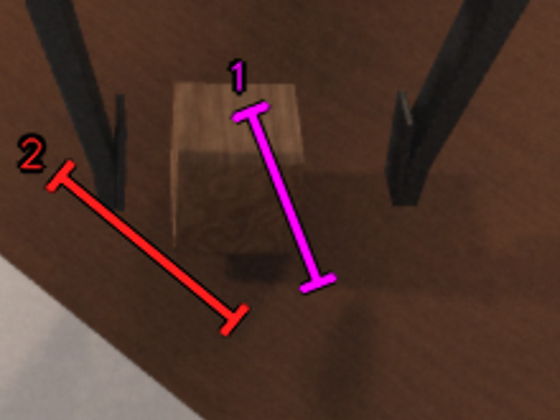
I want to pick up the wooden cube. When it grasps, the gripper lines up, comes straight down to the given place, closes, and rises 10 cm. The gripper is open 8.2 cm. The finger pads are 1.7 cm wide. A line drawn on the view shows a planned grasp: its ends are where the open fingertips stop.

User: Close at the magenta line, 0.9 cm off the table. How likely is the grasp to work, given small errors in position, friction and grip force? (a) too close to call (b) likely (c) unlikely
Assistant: b
